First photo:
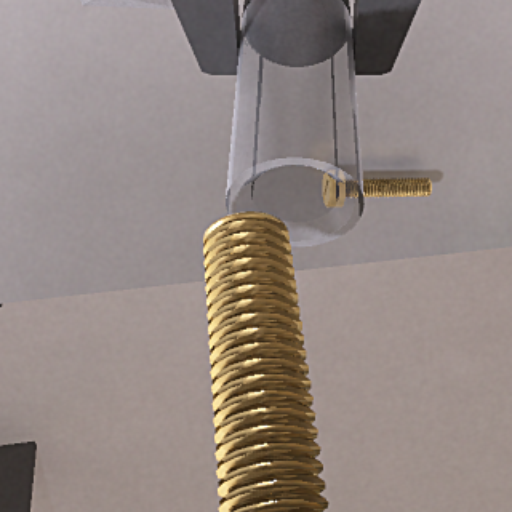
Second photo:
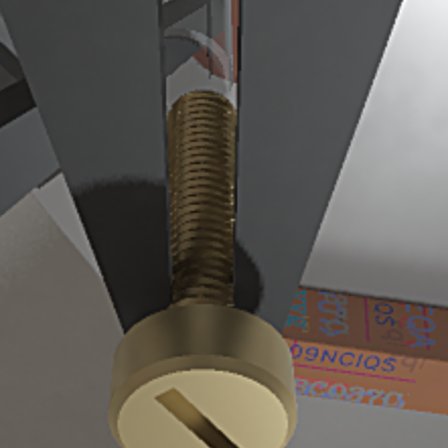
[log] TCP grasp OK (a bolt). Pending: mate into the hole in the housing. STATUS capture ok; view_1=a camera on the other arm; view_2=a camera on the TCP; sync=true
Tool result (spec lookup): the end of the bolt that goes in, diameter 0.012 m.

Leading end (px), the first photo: (245, 235)
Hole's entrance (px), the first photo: (295, 205)
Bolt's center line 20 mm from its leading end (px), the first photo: (260, 373)
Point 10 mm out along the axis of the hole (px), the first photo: (294, 264)
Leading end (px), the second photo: (202, 120)
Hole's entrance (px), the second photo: (174, 78)
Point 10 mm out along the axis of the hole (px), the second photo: (173, 120)
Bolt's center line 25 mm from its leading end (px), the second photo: (202, 214)
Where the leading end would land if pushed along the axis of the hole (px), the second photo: (202, 103)
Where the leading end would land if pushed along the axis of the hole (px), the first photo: (247, 212)
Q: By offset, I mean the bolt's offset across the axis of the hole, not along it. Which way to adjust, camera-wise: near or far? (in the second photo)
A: Near.
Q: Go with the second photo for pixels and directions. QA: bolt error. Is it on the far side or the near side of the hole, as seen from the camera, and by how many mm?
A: Far side, 5 mm
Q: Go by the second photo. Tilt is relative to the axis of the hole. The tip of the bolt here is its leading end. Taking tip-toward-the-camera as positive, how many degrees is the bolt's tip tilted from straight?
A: -9 degrees
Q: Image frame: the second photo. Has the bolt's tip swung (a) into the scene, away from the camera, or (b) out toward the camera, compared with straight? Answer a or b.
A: a
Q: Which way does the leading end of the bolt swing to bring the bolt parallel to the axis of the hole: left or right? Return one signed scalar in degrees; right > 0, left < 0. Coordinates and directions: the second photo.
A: 0
